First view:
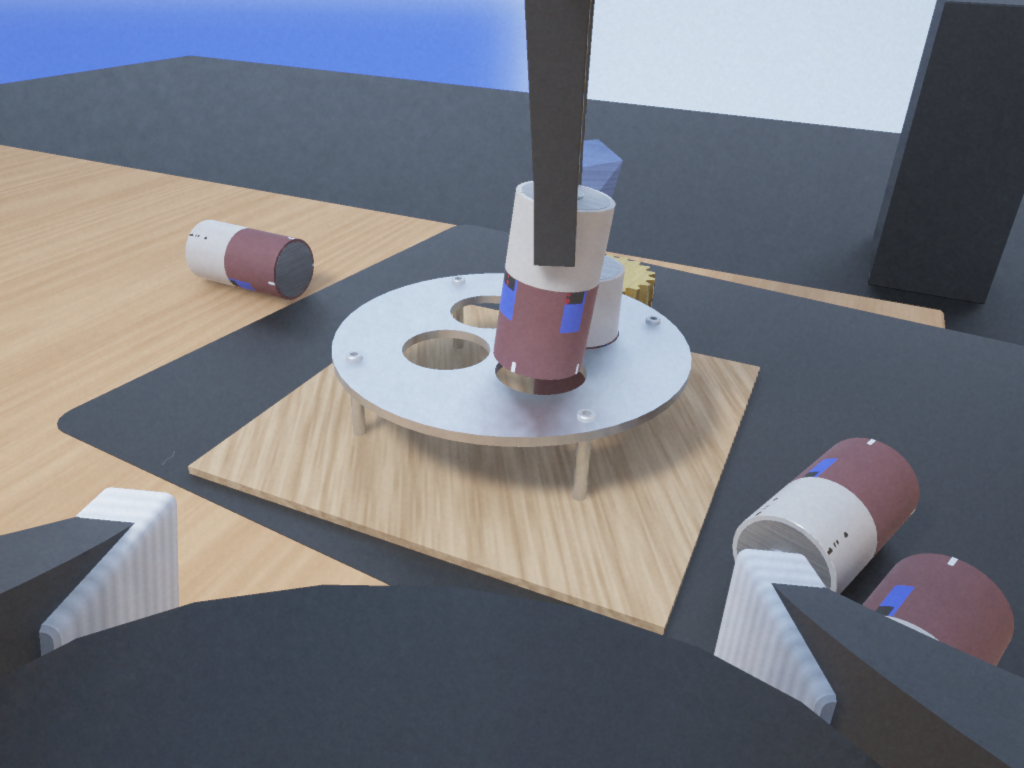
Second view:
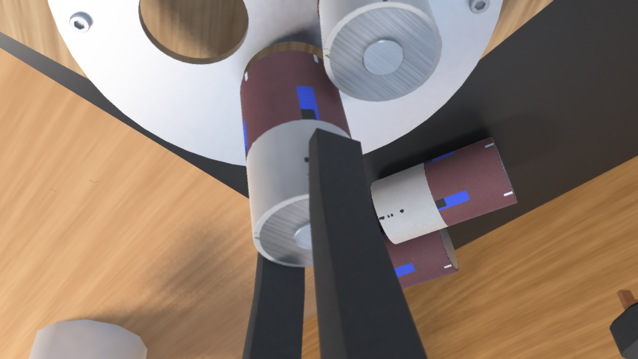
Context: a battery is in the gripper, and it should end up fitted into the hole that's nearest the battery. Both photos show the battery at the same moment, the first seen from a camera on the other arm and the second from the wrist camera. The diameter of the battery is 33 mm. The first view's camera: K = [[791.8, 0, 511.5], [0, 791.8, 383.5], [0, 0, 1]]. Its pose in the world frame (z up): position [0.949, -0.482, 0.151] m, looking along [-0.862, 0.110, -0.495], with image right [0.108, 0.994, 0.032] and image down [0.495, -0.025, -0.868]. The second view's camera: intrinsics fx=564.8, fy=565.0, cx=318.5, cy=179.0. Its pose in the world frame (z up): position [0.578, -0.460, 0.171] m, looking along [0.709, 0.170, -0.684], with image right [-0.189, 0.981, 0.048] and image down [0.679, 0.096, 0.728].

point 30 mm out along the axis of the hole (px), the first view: [545, 296]
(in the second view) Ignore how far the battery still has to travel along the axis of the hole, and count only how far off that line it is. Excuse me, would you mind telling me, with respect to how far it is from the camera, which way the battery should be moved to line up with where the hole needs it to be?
Farther from the camera
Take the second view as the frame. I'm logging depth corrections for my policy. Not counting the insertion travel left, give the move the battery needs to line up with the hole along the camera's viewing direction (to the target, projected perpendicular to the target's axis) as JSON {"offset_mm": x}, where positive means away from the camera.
{"offset_mm": 1}
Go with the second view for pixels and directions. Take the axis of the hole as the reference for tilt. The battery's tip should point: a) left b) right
b
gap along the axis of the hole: 5 mm
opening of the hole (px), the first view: [540, 371]
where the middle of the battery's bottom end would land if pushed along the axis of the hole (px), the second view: [288, 80]
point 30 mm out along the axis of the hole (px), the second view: [293, 142]
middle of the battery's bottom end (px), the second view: [288, 90]
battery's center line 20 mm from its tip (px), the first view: [546, 308]
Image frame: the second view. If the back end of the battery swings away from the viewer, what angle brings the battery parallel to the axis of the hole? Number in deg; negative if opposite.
-1
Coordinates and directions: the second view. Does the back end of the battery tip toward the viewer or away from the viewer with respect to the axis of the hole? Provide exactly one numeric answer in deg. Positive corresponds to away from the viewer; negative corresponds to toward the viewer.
1
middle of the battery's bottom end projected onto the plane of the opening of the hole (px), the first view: [537, 370]
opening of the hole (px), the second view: [291, 83]
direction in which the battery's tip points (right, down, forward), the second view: [-0.15, -0.74, 0.66]
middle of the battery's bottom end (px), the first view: [537, 358]
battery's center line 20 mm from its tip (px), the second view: [295, 130]
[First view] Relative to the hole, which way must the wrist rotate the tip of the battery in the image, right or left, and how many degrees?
Right, 6 degrees
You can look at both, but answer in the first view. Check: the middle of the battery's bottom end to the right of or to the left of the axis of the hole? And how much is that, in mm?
1 mm left
